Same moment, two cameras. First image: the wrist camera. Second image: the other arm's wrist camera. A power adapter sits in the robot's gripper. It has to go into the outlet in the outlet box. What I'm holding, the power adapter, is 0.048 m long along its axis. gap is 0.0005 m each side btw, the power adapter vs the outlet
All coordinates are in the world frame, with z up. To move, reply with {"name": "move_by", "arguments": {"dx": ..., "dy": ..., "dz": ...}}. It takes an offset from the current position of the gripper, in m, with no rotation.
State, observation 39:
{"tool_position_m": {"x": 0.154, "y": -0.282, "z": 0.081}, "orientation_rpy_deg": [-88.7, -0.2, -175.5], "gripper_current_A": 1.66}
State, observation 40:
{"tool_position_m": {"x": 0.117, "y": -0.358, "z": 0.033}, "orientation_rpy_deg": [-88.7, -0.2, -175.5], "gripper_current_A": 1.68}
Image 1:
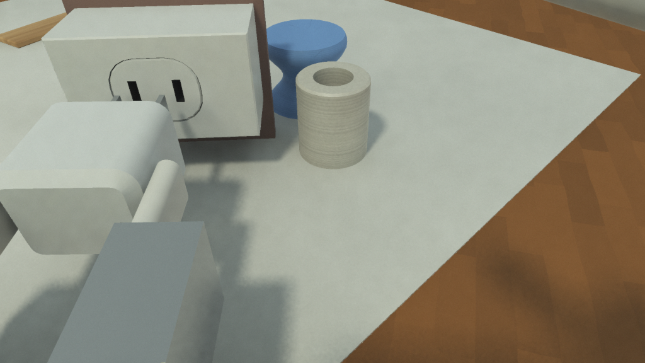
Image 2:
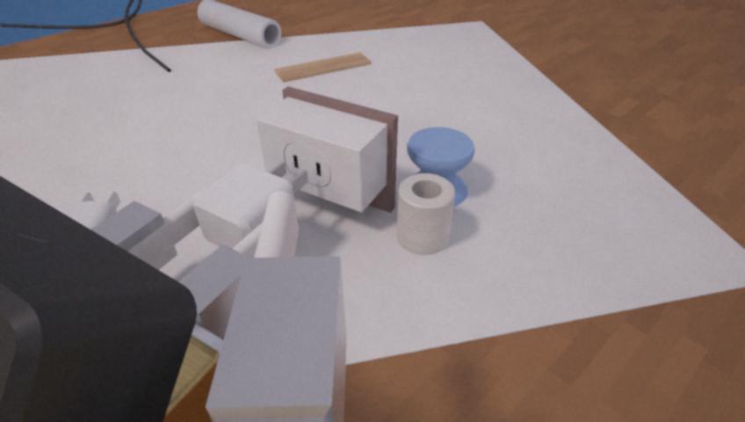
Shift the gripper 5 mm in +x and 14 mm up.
{"name": "move_by", "arguments": {"dx": 0.005, "dy": 0.000, "dz": 0.014}}
